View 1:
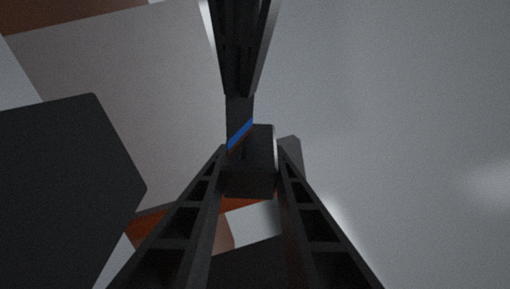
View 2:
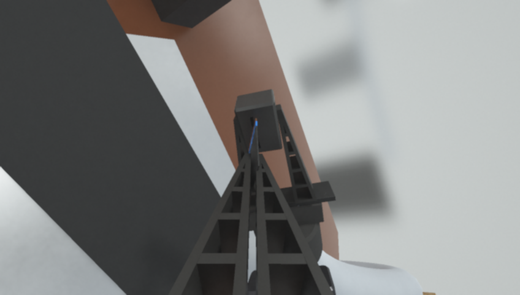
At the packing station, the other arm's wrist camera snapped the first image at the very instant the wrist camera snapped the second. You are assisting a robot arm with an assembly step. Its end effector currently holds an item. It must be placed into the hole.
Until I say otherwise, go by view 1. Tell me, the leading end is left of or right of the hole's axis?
left
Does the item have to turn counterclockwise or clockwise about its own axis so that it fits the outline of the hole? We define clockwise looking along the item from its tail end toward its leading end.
counterclockwise
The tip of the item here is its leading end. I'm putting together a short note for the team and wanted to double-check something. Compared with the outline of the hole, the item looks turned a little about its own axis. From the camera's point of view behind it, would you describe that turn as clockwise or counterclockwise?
Clockwise
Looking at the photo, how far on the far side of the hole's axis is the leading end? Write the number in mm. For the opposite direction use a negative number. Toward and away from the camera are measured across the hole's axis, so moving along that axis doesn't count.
0.4
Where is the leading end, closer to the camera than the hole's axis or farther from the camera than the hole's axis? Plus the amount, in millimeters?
0.4 mm farther
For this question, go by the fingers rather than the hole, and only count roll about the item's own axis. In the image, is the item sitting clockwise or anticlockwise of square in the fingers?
clockwise
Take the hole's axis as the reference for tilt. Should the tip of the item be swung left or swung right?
It should be swung right.
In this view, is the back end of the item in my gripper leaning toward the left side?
No
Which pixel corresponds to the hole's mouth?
(244, 142)
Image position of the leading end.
(240, 141)
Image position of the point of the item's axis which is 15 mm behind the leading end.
(241, 119)
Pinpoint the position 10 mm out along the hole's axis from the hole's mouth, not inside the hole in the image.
(244, 128)
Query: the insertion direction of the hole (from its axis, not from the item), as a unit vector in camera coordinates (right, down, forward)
[-0.01, 0.78, 0.63]
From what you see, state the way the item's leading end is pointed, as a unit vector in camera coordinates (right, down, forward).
[-0.06, 0.78, 0.63]
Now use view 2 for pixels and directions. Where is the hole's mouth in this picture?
(255, 133)
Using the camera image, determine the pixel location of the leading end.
(252, 134)
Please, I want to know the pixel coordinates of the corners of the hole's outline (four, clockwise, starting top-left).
(249, 117), (252, 117), (260, 148), (258, 148)
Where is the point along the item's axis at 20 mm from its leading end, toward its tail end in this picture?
(252, 150)
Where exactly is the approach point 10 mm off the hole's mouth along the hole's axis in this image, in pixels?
(255, 141)
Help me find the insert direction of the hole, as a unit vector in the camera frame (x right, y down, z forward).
[0.01, -0.62, 0.78]
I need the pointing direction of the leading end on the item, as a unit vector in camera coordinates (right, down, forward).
[-0.03, -0.61, 0.79]
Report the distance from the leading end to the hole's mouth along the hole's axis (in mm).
0.5
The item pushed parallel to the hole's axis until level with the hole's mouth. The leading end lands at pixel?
(252, 134)
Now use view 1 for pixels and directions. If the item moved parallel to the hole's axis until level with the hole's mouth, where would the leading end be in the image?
(240, 142)
